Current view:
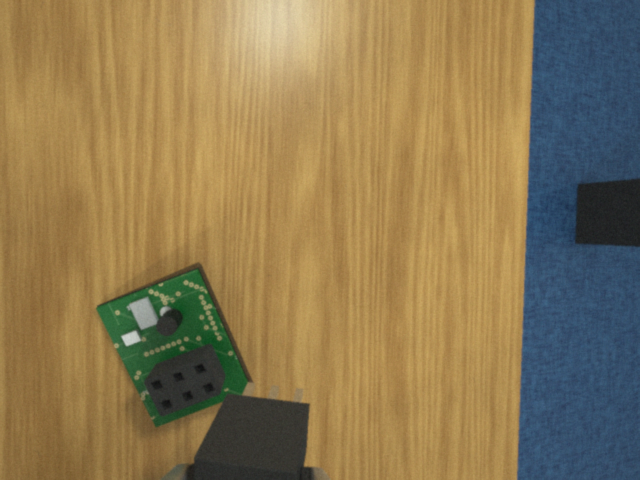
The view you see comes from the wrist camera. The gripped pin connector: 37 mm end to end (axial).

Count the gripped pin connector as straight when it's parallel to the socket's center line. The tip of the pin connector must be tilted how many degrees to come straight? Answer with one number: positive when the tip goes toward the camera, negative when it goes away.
-7°
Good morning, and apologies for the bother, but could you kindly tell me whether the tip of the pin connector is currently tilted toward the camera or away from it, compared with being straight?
Toward
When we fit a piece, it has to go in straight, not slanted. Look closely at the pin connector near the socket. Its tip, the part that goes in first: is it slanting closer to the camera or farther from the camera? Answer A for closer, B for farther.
A
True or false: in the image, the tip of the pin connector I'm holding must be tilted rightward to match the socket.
False
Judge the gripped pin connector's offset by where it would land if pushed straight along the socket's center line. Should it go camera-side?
No.
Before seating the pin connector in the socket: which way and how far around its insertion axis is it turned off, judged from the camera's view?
clockwise 24°
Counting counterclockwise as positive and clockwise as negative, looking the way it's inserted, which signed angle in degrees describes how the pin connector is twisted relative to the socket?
-24°
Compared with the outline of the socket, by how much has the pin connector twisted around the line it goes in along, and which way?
Clockwise, 24°.
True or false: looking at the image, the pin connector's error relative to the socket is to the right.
True
